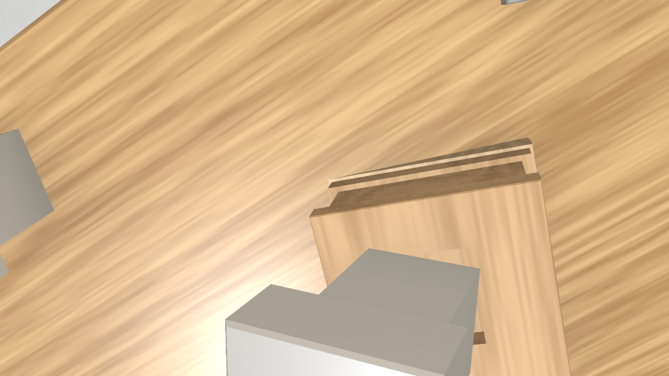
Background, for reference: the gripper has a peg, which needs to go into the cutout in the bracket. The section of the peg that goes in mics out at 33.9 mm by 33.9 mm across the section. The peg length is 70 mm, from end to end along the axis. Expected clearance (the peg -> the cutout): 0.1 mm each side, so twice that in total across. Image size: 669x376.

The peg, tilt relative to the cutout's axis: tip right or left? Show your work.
Tip at (419, 308)
30 mm back along its center line: (386, 356)
If it were straight, that would be at (412, 364)
The difference has a component of 26.5 px left
At about 3.88 px/mm, that's 26.5 / 3.88 = 6.8 mm
Its tail end leans asin(6.8 / 30) = 13° that way, so its tip points right
=> right
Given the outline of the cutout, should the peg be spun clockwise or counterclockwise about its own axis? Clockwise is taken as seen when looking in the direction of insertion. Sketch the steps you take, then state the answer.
Across its tip, its midline runs from (369, 298) to (473, 320)
Matched to the cutout, that would run from (370, 309) to (472, 307)
So it's rolled about 14° clockwise
=> counterclockwise
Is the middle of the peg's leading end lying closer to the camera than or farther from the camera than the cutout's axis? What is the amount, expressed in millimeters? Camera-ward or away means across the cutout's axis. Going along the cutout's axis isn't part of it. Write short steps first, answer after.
Tip at (419, 308), cutout at (423, 302)
Gap along the axis ≈ 12.3 mm
Pushed straight in, it lands at (422, 290)
Its miss has a component of 12.0 px closer to the camera
Scale that way ≈ 2.78 px/mm
Offset = 12.0 / 2.78 = 4.3 mm
=> closer, 4.3 mm
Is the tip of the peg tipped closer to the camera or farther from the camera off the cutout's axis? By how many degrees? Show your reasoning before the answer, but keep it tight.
Tip at (419, 308)
30 mm back along its center line: (386, 356)
If it were straight, that would be at (412, 364)
The difference has a component of 2.0 px closer to the camera
At about 3.31 px/mm, that's 2.0 / 3.31 = 0.6 mm
Its tail end leans asin(0.6 / 30) = 1° that way, so its tip points farther from the camera
=> farther, 1°
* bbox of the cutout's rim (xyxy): [361, 247, 486, 353]
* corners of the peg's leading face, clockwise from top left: (371, 249), (478, 269), (468, 369), (367, 344)
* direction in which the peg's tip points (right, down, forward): [0.41, -0.25, 0.88]
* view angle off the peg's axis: 30°
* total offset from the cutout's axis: 4.4 mm
